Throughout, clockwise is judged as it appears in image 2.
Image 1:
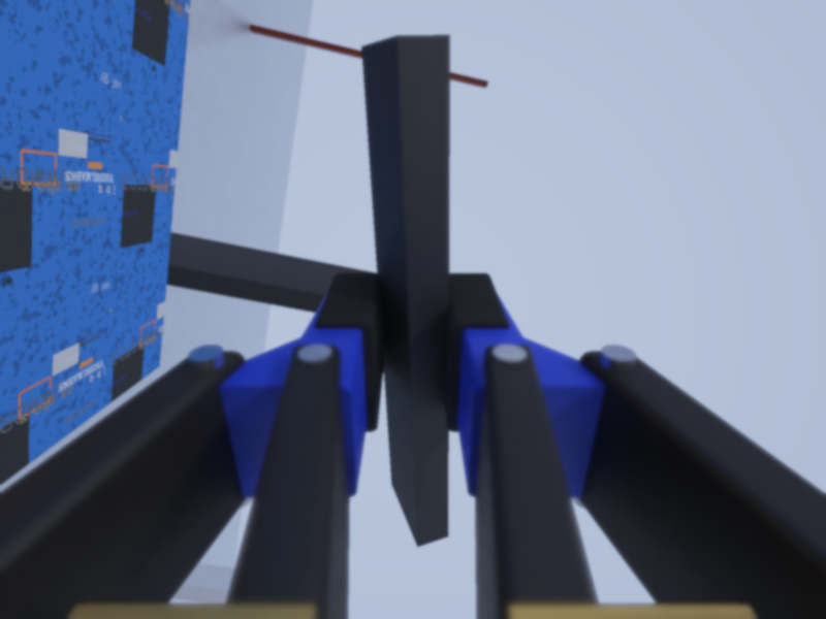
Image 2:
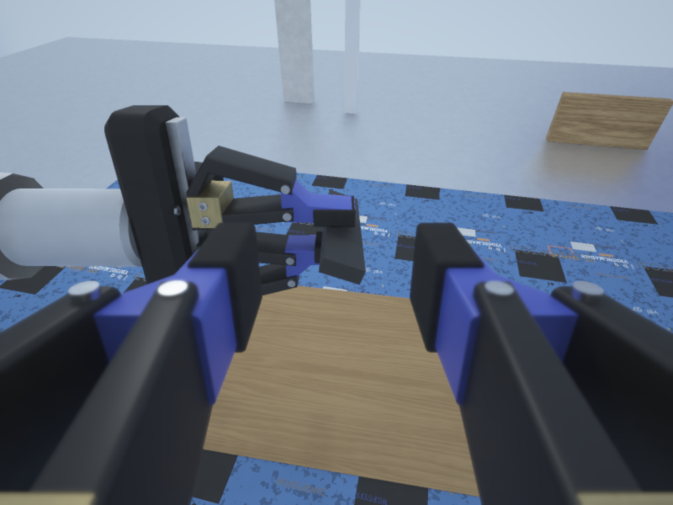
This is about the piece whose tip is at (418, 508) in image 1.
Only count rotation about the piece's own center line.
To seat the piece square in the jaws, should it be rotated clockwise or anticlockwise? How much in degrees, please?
19° anticlockwise
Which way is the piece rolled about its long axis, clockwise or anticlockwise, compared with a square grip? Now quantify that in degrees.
19° clockwise
